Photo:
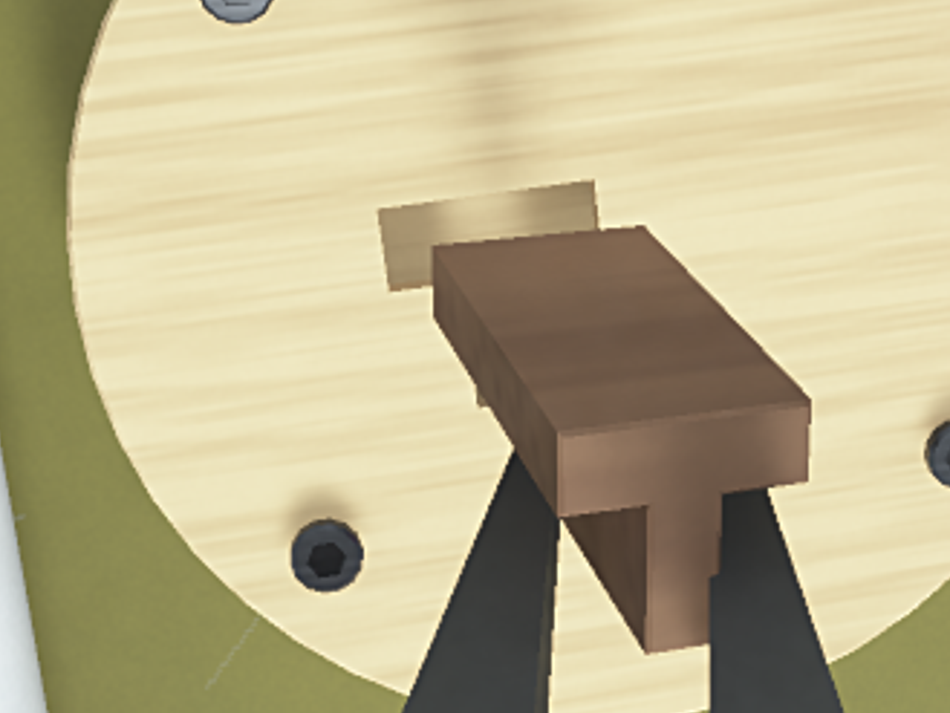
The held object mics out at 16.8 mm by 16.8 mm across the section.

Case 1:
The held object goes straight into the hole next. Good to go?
No. Swing the held object's tail end 9° left and 9° up in the image, pivoting on its tip. Twist it 5° counterclockwise, as seen from its tail end. Move the held object 2 mm left. Then push it straight in.
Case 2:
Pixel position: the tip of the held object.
(538, 335)
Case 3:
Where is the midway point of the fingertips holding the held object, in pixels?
(636, 422)
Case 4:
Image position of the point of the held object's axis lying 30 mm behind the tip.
(659, 501)
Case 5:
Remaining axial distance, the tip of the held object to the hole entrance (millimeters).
Hard to tell from nearly end-on: roughly 8 to 27 mm. A side view would help.
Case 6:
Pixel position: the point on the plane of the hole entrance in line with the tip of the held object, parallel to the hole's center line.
(523, 303)
